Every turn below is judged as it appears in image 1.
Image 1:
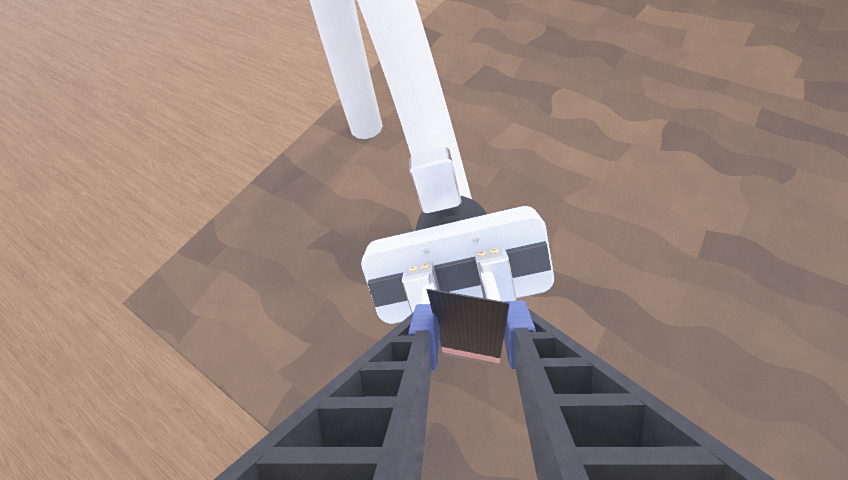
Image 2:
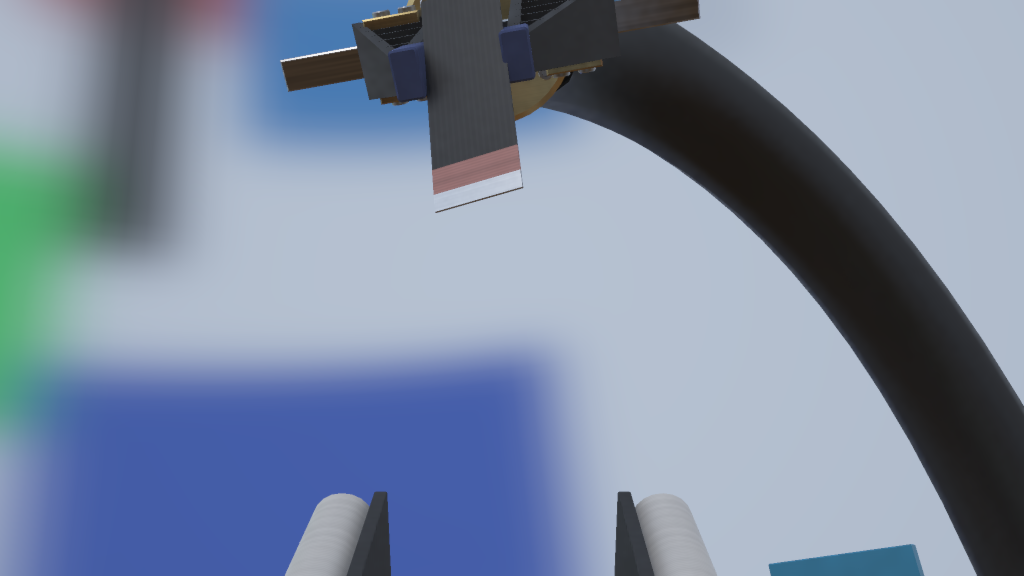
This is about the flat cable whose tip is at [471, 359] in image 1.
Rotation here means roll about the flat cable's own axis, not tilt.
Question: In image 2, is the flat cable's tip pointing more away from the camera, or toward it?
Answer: Toward

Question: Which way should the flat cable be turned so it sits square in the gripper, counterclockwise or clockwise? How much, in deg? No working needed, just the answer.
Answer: Counterclockwise, 12.6°
